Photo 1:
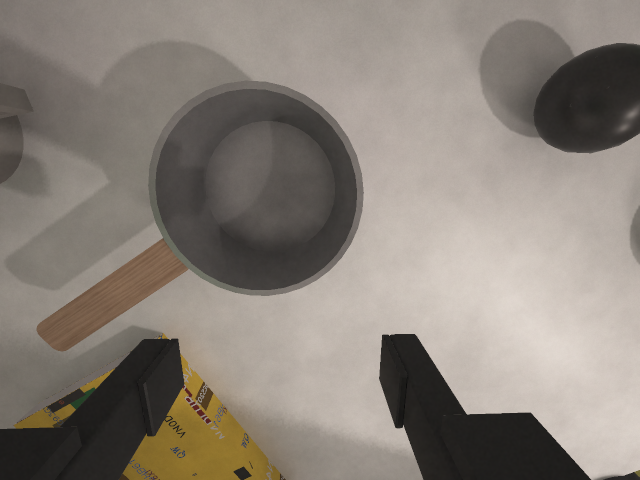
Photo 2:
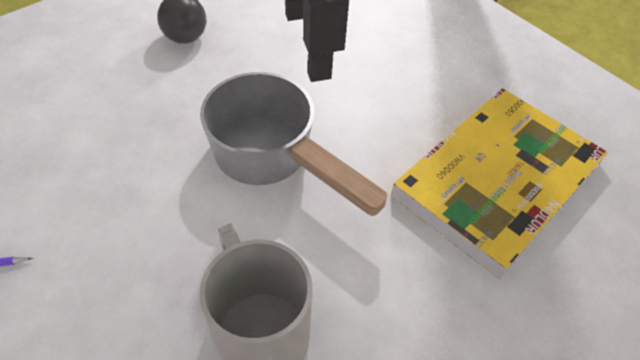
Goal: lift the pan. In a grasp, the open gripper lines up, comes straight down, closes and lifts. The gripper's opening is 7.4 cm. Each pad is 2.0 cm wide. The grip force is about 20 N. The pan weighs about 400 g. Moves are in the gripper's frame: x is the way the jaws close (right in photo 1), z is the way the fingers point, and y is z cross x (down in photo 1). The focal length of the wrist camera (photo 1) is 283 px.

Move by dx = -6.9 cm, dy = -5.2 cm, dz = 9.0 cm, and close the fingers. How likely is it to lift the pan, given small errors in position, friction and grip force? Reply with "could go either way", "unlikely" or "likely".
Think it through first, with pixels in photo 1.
Open fingertips: (121, 195) and (241, 195)
Their height above the table: 2.5 cm
Way in: clear.
The fingers overlap it by 3.2 cm from their tips.
Width at the pads: 0.6 cm
Once gripped, the pads press on it about 5° from head-on.
Weight: about 400 g
Center of mass: (257, 198), 4.5 cm horizontally from the middle of where it's gripped
The pads can hold that.
Answer: likely

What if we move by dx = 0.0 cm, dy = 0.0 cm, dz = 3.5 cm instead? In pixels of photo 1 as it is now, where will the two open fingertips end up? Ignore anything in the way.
(212, 314) and (363, 311)

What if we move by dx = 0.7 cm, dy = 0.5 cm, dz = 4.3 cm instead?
(231, 314) and (372, 311)

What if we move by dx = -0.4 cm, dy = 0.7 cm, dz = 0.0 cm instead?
(172, 378) and (369, 373)

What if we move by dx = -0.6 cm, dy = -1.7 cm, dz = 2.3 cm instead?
(185, 292) and (355, 290)
